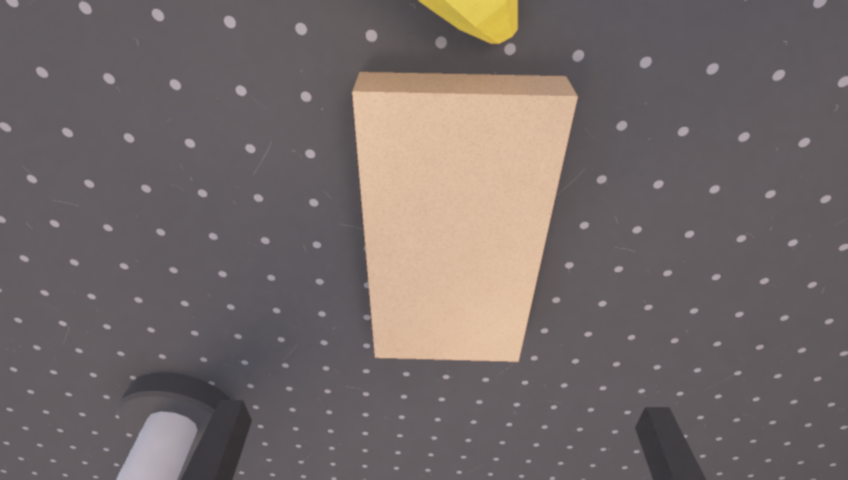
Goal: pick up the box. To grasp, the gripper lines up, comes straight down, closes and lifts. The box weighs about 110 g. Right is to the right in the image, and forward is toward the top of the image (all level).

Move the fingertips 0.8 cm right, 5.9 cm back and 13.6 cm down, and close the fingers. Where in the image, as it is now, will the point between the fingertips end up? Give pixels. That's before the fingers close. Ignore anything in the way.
(452, 254)

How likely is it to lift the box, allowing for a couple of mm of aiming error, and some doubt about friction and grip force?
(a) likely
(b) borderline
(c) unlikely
a

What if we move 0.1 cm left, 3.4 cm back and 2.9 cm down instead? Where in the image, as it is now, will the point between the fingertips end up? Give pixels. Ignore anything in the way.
(435, 391)

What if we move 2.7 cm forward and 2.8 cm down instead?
(443, 270)

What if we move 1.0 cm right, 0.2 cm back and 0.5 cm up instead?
(480, 438)
